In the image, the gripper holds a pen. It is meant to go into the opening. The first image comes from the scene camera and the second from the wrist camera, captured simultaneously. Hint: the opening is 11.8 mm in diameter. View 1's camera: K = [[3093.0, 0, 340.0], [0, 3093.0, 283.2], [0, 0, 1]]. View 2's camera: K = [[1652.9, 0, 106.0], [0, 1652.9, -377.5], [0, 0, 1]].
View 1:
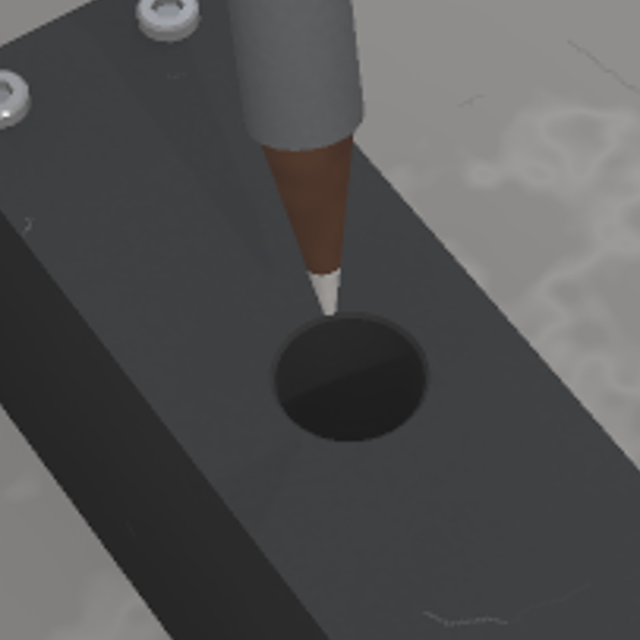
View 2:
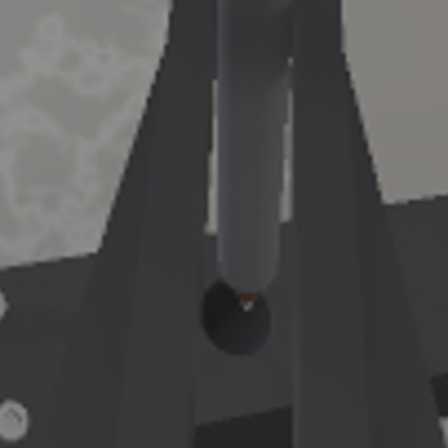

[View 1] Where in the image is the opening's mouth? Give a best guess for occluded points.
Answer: [349, 376]

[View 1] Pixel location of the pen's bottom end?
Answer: [329, 312]

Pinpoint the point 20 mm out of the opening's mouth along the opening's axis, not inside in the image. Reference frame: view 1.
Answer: [345, 220]

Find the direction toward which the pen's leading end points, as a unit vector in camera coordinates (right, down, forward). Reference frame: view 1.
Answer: [0.10, 0.80, 0.59]

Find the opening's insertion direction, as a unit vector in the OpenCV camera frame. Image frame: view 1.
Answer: [0.02, 0.59, 0.80]

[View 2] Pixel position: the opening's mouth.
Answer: [237, 316]

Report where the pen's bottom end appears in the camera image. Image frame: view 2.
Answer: [246, 306]

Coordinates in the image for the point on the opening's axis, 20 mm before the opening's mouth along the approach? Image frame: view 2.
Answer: [279, 272]

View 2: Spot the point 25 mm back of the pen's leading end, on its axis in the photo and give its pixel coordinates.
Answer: [248, 243]

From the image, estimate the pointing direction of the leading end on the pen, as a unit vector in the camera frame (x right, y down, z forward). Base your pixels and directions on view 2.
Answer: [0.05, 0.67, 0.74]

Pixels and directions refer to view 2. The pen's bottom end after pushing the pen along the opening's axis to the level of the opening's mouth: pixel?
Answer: [231, 323]

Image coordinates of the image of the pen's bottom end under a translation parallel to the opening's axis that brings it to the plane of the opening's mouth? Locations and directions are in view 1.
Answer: [331, 370]

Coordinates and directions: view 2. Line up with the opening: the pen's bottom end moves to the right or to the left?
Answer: right

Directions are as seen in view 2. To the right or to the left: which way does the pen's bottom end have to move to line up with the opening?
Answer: right

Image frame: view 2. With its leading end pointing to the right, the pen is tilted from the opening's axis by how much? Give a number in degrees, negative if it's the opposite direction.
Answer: 18

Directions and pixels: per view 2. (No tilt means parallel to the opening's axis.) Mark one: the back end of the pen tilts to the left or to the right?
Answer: left

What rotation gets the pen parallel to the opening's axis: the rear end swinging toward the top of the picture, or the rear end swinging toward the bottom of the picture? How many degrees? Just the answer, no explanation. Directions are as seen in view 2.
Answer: down, 1°

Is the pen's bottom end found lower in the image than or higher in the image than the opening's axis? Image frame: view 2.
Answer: lower

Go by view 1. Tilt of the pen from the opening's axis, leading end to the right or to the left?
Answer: right
